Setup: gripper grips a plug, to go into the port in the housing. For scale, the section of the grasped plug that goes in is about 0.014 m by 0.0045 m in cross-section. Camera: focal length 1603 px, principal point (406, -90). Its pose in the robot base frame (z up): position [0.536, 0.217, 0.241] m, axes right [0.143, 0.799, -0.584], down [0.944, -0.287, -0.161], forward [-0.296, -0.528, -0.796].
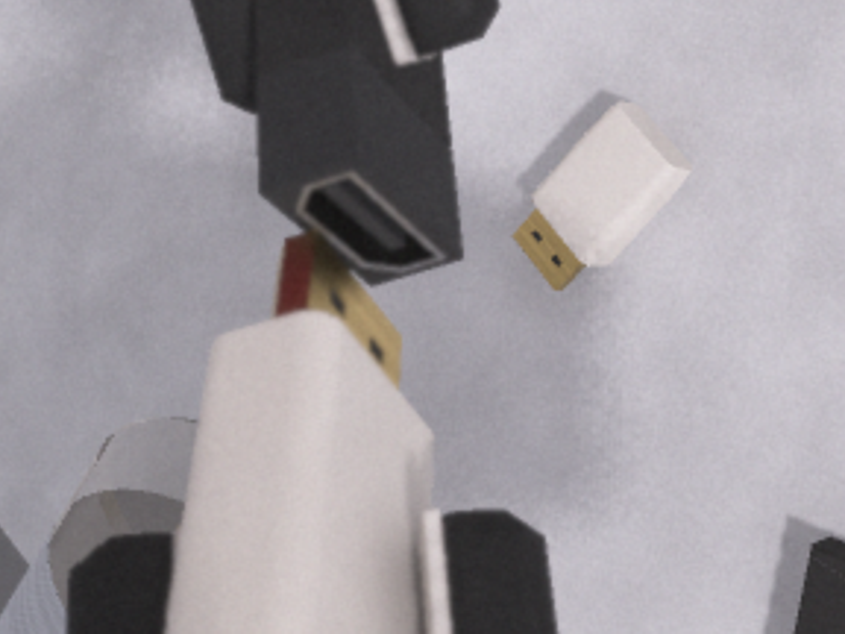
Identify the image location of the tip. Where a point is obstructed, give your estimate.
(334, 289)

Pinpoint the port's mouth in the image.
(365, 227)

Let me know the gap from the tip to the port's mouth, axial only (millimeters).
2.7 mm

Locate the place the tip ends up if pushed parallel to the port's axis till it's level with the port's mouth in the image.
(333, 257)

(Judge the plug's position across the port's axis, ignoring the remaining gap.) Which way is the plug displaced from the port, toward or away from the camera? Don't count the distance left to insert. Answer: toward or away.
away

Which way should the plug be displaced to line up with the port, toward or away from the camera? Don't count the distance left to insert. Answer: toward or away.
toward

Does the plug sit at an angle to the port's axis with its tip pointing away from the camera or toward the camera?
away

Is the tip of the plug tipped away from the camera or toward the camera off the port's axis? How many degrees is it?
away, 12°

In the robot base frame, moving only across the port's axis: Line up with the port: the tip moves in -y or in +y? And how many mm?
+y, 4.6 mm

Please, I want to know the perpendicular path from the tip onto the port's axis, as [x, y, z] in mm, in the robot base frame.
[-1.5, 4.6, 1.5]

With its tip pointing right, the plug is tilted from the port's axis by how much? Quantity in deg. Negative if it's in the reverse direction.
6

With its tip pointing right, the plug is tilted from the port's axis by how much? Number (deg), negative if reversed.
6

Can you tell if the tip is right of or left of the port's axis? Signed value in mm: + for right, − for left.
-2.6

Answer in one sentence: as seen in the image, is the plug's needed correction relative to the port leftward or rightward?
Its needed correction is rightward.

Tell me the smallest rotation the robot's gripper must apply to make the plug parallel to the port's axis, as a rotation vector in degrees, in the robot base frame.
[-1, 13, -3]
